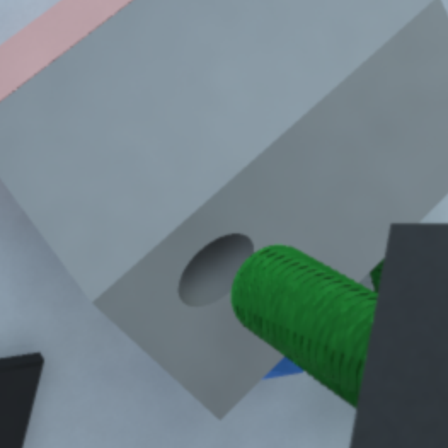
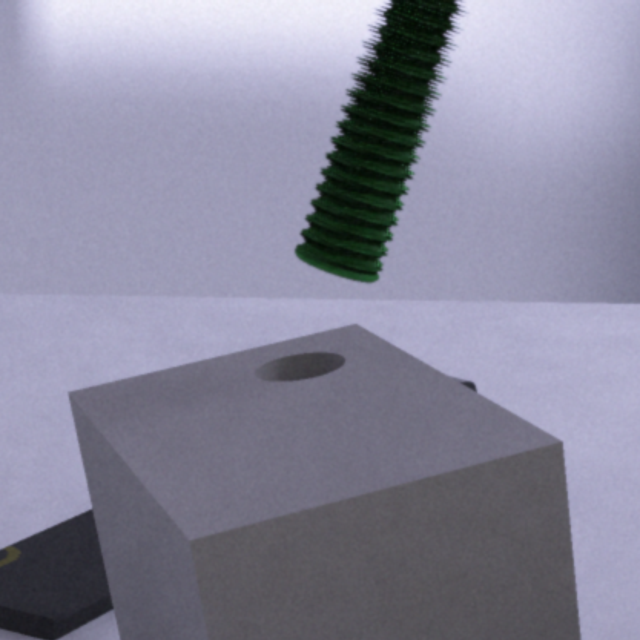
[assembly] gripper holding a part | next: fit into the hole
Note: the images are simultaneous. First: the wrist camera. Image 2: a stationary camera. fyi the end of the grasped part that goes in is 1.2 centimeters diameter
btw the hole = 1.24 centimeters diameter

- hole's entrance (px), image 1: (217, 270)
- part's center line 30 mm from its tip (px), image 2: (412, 37)
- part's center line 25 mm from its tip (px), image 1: (352, 339)
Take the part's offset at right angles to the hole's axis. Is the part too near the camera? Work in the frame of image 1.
Yes
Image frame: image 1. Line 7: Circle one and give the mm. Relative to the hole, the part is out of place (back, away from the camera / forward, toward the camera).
Forward, toward the camera, 5.7 mm
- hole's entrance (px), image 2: (300, 366)
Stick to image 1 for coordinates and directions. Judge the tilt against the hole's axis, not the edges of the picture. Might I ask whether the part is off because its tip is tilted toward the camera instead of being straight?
No
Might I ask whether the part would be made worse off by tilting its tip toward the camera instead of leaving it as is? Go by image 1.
No
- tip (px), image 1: (269, 286)
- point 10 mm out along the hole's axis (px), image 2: (288, 294)
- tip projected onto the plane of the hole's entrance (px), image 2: (349, 363)
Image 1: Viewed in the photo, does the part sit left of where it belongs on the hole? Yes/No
No
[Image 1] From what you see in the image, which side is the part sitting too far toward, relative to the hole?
The right
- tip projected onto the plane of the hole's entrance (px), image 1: (221, 233)
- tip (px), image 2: (335, 267)
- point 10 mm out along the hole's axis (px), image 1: (253, 311)
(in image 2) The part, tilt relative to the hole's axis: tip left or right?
left
